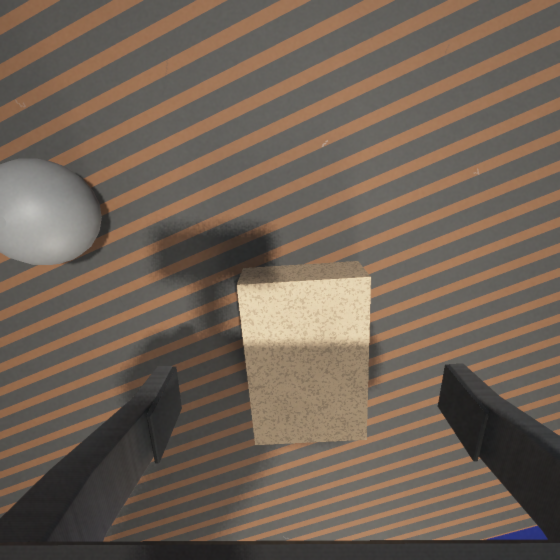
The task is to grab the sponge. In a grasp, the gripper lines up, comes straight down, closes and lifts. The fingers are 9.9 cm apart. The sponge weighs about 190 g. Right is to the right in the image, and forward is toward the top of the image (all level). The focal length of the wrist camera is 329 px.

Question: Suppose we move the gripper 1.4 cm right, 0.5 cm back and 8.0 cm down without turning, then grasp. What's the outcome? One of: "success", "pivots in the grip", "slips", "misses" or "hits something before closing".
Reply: success

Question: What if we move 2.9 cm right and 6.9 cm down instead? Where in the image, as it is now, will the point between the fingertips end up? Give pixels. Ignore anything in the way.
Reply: (350, 311)

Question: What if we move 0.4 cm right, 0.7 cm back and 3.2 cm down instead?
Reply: (312, 357)

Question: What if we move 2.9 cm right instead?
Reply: (387, 386)

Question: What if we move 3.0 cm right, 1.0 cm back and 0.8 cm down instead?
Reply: (380, 395)

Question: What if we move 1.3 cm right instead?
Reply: (342, 386)

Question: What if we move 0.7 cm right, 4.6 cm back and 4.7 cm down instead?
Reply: (312, 402)

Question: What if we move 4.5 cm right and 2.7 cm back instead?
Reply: (417, 443)

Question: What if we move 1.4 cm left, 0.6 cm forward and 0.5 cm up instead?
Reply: (271, 381)
